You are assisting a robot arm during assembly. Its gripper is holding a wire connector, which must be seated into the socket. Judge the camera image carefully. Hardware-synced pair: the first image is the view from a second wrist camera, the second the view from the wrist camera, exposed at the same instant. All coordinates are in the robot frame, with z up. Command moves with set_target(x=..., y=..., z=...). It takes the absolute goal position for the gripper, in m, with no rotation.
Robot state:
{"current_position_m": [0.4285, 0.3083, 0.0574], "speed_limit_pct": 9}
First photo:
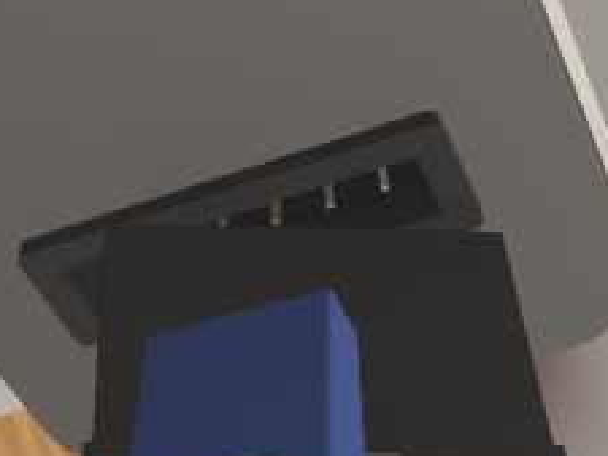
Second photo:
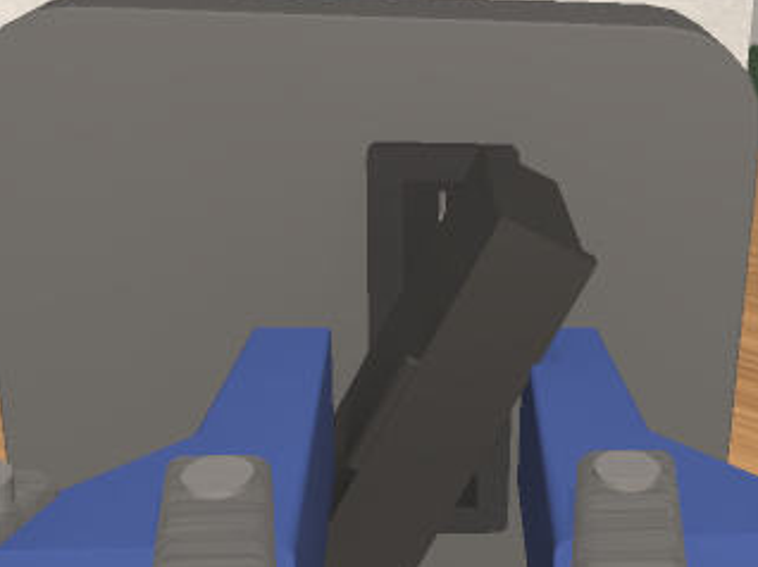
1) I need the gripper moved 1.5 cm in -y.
set_target(x=0.4285, y=0.2933, z=0.0574)
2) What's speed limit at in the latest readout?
9%
